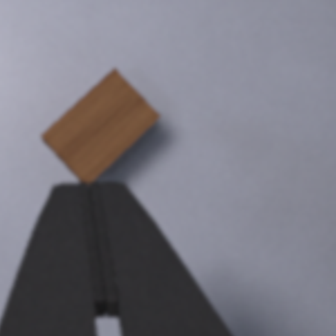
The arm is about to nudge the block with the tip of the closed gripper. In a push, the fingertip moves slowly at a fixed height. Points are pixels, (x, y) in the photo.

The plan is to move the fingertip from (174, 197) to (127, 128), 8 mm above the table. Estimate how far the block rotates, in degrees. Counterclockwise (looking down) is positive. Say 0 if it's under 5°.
15
